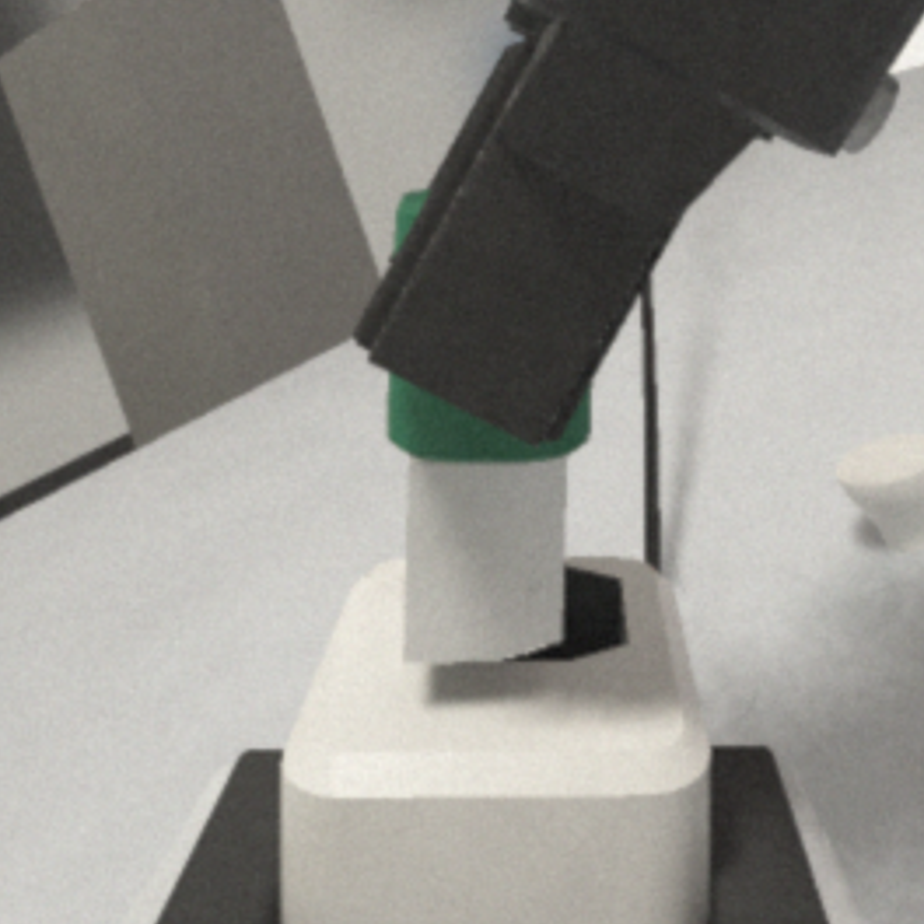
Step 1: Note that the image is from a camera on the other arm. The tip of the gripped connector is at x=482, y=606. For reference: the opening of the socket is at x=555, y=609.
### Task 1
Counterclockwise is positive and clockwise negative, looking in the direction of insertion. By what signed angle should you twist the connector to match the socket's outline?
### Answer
-5°
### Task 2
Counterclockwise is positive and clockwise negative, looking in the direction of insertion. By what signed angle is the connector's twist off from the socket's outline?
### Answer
+5°
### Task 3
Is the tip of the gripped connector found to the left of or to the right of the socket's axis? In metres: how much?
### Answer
0.0061 m left
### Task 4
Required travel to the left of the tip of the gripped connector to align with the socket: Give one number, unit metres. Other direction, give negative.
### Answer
-0.0061
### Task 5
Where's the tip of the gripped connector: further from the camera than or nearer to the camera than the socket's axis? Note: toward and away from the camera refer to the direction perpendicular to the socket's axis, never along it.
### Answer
Nearer
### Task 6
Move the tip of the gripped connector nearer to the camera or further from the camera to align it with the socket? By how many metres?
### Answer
0.0073 m further
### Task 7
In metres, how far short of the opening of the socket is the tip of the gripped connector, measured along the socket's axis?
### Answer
0.0040 m
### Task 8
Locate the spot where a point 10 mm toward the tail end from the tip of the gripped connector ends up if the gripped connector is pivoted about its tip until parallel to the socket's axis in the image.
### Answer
x=483, y=483
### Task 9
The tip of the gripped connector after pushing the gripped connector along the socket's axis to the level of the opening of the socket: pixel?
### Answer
x=482, y=655
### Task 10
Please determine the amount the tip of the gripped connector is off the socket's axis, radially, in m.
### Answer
0.0095
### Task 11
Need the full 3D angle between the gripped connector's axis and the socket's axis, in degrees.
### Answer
2
